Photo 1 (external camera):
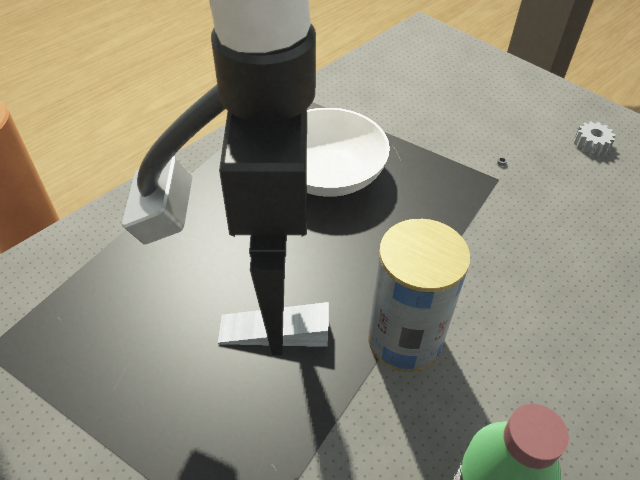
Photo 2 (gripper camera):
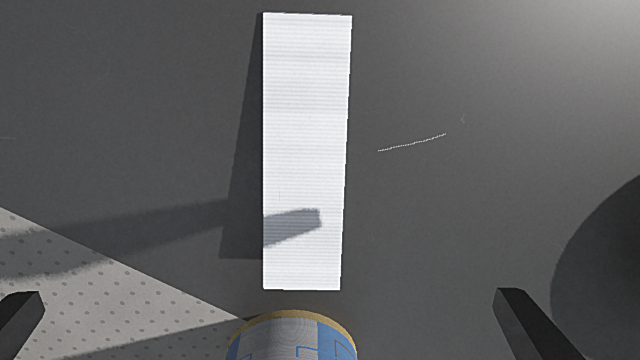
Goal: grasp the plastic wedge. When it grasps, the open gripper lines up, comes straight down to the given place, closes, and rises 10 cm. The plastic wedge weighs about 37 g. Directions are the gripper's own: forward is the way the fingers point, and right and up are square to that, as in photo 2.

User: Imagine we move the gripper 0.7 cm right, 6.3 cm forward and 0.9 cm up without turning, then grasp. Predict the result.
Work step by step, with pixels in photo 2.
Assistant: Open fingertips: (151, 157) and (451, 156)
Their height above the table: 1.1 cm
Way in: clear.
The fingers overlap it by 0.5 cm from their tips.
Width at the pads: 2.8 cm
Once gripped, the pads press on it head-on.
Weight: about 37 g
Center of mass: (304, 186), 1.3 cm horizontally from the middle of where it's gripped
The pads can hold that.
Answer: It's held firmly, and lifts cleanly.

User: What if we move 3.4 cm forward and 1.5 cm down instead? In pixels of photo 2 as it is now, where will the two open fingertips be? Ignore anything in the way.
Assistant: (113, 260) and (447, 258)

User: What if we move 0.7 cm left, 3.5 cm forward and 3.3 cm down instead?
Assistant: (106, 300) and (418, 298)
